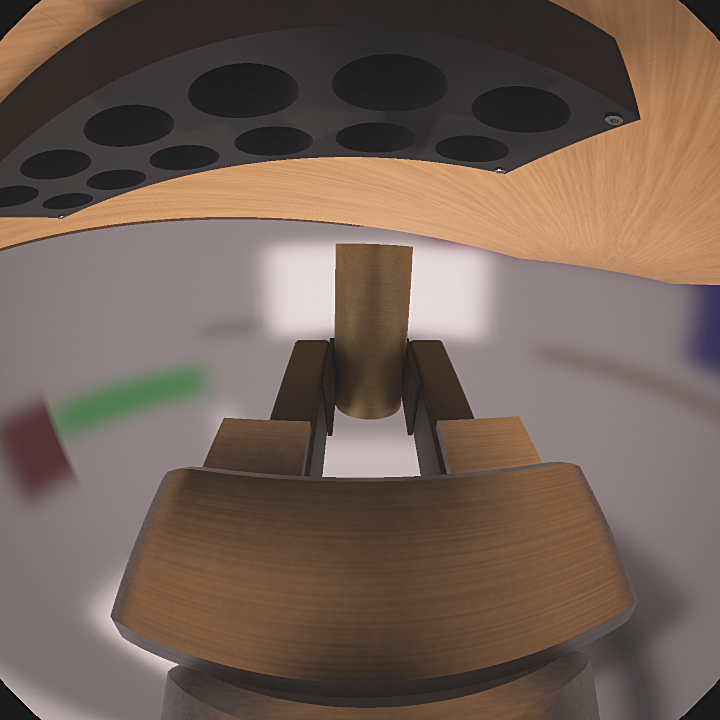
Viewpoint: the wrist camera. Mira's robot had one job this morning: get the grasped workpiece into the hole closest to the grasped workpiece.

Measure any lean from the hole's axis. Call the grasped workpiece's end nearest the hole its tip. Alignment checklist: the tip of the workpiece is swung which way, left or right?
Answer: right
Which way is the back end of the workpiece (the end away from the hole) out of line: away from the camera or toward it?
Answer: Away from the camera
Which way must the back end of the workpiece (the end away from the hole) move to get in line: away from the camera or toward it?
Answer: Toward it
